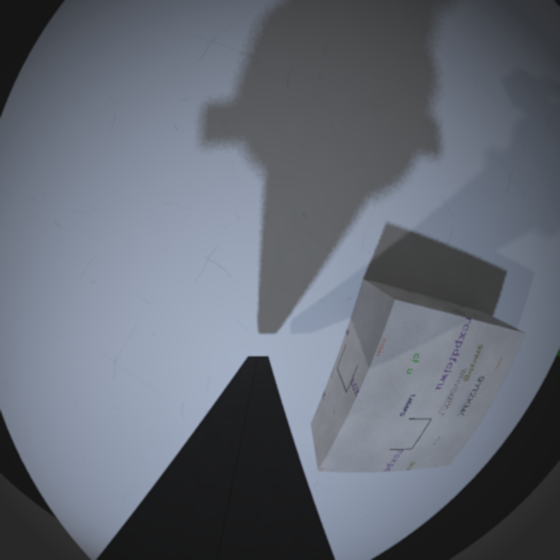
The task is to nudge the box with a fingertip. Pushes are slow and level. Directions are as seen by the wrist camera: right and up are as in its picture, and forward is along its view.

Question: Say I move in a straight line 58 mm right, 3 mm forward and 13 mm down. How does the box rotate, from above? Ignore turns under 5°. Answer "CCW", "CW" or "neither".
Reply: neither
